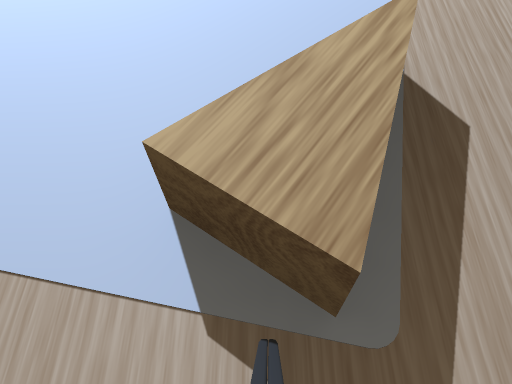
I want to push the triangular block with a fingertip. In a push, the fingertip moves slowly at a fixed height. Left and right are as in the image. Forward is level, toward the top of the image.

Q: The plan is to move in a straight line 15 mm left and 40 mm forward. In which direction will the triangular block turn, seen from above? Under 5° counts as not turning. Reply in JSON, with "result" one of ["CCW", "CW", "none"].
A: {"result": "CW"}

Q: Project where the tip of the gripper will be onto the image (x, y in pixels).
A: [222, 219]

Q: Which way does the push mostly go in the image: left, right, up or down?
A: up

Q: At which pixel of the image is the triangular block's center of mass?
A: [311, 147]

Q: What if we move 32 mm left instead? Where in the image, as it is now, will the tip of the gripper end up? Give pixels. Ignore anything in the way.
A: [154, 345]
